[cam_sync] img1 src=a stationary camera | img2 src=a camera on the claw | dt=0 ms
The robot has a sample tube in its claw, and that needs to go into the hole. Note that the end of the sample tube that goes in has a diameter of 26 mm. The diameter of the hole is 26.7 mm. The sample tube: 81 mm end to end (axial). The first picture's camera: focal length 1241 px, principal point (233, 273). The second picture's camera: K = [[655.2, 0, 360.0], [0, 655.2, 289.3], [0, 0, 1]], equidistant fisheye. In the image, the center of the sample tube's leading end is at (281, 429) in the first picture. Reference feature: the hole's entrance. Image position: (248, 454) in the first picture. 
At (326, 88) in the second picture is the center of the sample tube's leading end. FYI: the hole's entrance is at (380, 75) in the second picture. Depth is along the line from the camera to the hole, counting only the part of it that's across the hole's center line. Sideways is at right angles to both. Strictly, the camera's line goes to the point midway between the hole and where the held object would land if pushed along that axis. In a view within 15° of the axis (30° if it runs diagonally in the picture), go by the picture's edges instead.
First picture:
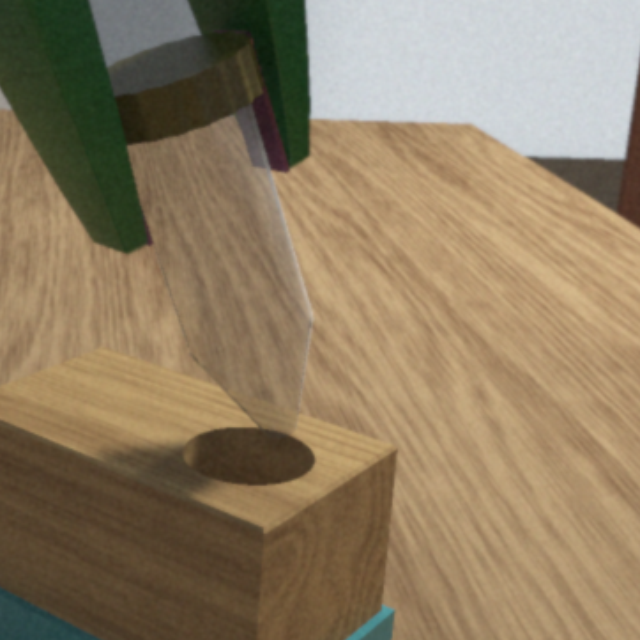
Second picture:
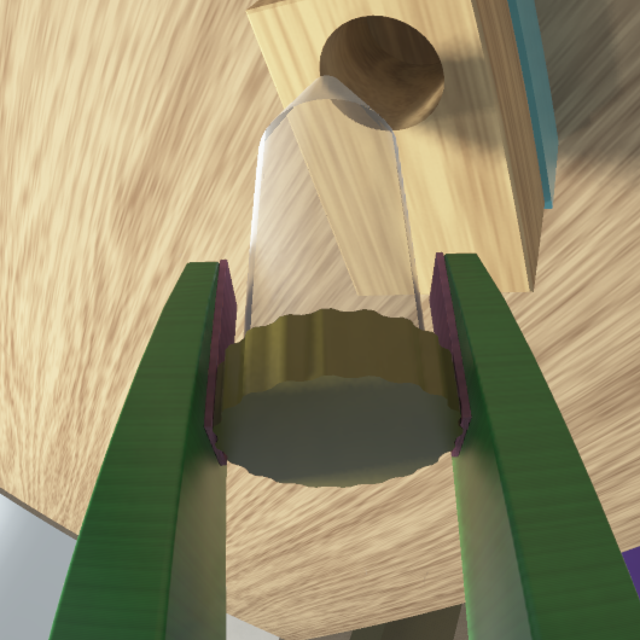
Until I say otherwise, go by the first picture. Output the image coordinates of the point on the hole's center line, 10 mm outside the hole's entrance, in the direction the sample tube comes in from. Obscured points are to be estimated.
(251, 408)

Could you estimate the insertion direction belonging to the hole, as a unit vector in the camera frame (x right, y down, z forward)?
[-0.05, 0.95, 0.30]

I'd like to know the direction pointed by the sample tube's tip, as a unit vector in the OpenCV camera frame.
[0.28, 0.88, 0.39]

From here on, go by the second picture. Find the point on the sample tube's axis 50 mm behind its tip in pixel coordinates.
(331, 263)

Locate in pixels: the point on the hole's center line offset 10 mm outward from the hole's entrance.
(367, 96)

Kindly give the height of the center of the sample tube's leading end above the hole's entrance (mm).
1.3 mm

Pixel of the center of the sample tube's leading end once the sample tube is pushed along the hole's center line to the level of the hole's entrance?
(328, 85)

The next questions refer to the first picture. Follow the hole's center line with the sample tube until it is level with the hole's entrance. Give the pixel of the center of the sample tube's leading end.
(281, 435)

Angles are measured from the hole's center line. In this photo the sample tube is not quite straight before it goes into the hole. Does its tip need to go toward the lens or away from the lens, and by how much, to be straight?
Toward the lens, 8°

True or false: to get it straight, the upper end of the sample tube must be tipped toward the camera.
False

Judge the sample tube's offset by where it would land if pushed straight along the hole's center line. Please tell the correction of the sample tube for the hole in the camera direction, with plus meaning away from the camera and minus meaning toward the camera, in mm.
-10.3 mm

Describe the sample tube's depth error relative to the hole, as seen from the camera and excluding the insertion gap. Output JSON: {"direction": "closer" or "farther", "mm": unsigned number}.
{"direction": "farther", "mm": 10.3}

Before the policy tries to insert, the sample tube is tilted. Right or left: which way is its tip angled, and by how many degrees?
Right, 19 degrees

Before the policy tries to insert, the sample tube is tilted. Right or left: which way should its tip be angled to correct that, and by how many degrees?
Left, 19 degrees
